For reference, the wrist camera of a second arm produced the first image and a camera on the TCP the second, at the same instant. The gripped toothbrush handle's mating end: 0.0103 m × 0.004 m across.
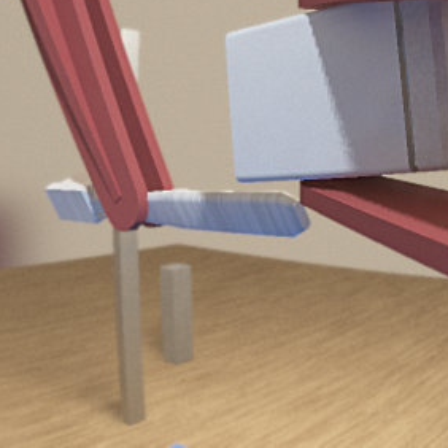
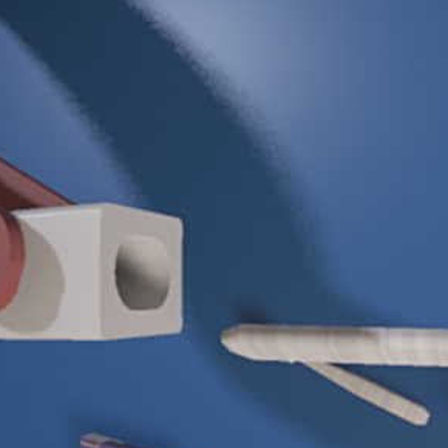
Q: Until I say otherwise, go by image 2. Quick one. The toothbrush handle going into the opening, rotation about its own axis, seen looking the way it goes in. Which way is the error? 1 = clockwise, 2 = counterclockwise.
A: 1

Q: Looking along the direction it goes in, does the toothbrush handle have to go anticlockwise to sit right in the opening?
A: Yes

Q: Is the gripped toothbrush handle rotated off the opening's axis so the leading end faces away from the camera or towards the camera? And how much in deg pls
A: away, 2°

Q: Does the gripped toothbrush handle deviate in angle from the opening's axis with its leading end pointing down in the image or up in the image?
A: up

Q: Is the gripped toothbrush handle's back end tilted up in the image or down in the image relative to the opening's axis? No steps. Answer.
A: down

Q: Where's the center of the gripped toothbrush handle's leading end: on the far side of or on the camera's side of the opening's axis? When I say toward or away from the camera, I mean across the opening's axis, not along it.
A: far side

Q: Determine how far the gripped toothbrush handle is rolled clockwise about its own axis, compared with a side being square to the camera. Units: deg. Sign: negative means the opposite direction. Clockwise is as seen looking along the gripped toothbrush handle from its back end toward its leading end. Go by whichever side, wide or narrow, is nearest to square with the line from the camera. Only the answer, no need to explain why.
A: +21

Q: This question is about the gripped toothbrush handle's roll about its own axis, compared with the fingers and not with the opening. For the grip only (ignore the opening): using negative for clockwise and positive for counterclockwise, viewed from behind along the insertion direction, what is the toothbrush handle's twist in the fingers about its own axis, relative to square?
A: -25°

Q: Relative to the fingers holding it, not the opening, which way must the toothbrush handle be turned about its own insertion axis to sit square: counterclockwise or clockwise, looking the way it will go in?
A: Counterclockwise
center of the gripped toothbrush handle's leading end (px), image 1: (302, 215)
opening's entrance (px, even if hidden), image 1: (271, 107)
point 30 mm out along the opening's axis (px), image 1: (172, 121)
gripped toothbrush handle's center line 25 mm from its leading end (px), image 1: (222, 211)
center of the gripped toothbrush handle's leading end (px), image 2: (228, 341)
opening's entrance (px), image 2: (144, 273)
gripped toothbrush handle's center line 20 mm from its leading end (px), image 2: (328, 344)
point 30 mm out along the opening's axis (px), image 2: (315, 268)
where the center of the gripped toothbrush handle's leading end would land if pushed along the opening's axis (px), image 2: (201, 341)
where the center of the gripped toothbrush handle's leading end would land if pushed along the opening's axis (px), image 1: (324, 214)

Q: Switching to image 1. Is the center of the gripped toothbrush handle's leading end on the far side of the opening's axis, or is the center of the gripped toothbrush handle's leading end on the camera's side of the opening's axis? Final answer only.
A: far side

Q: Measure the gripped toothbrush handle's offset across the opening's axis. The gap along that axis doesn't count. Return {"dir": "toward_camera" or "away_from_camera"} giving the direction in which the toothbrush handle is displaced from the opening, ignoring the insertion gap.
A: {"dir": "away_from_camera"}
